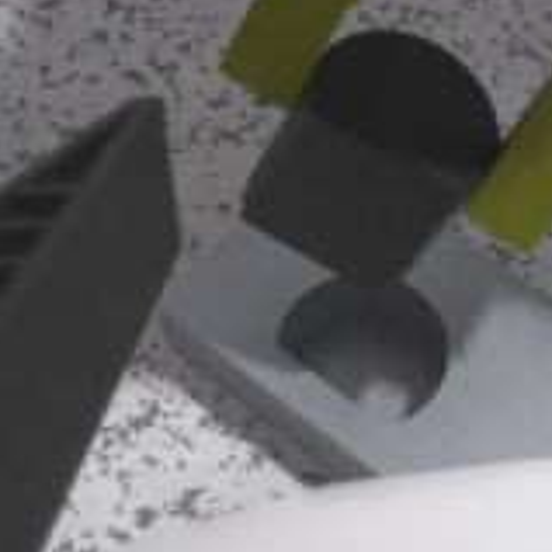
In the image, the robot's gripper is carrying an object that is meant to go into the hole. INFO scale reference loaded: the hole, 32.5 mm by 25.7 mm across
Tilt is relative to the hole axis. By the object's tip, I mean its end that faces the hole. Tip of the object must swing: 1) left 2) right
2
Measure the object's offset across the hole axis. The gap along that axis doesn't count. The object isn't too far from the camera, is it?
Yes, it is.
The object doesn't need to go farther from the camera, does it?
No, it doesn't.
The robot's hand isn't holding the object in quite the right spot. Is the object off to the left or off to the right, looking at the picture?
It's off to the left.
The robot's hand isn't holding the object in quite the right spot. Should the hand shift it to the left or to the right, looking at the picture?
It should shift it to the right.
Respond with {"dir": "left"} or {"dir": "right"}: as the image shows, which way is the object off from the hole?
{"dir": "left"}
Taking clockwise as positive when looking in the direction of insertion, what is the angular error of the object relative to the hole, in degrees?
-17°
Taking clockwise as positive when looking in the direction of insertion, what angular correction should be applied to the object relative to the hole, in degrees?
17°
